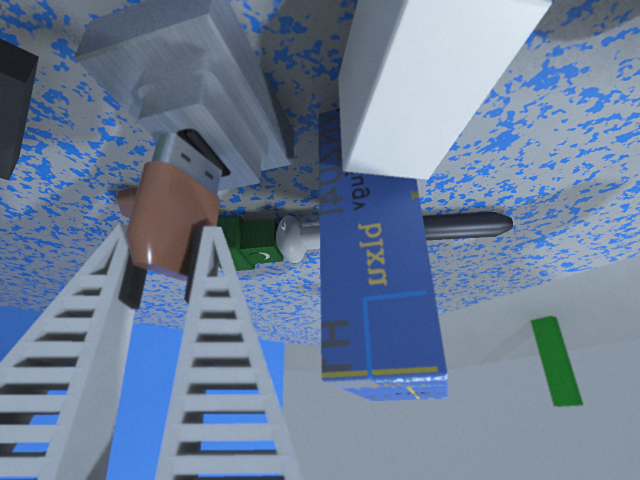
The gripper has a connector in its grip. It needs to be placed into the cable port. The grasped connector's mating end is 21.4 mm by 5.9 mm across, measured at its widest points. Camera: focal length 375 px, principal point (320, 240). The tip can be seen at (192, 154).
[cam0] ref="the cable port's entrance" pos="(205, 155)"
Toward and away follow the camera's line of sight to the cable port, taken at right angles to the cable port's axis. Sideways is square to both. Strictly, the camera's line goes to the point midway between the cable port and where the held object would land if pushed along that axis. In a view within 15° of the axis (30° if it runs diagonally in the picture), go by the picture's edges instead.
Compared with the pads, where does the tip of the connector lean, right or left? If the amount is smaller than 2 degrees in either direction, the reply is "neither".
right
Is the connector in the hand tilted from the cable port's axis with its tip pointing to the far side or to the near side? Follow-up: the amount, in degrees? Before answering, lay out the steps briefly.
Tip at (192, 154)
30 mm back along its center line: (169, 258)
If it were straight, that would be at (174, 252)
The difference has a component of 8.2 px to the far side
At about 1.62 px/mm, that's 8.2 / 1.62 = 5.1 mm
Its rear end leans asin(5.1 / 30) = 10° that way, so its tip points to the near side
Final answer: near side, 10 degrees
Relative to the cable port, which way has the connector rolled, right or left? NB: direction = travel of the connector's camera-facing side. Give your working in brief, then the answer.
Across its tip, its midline runs from (163, 132) to (216, 173)
Matched to the cable port, that would run from (167, 131) to (213, 173)
So it's rolled about 6° left
Final answer: left
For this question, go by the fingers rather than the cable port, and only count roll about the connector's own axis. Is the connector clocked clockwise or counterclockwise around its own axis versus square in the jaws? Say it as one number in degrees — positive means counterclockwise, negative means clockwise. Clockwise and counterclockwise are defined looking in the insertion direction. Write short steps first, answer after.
Across its tip, its midline runs from (163, 132) to (216, 173)
Square in the fingers, that would run from (181, 131) to (201, 173)
So it's rolled about 26° counterclockwise
Final answer: +26
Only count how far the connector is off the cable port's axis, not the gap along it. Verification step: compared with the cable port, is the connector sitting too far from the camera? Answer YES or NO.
NO
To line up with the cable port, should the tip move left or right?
right
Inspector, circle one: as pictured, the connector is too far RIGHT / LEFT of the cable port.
Left
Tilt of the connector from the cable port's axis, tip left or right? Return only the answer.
right
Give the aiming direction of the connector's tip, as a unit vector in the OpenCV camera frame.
[0.08, -0.94, 0.32]
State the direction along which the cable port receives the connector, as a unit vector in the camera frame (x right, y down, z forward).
[-0.01, -0.89, 0.46]
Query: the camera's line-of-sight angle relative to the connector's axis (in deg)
62 degrees
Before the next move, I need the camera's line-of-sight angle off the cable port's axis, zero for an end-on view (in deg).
52 degrees
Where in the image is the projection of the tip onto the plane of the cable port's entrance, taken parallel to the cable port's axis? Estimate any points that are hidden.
(194, 142)
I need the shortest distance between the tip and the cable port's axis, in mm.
5.5 mm
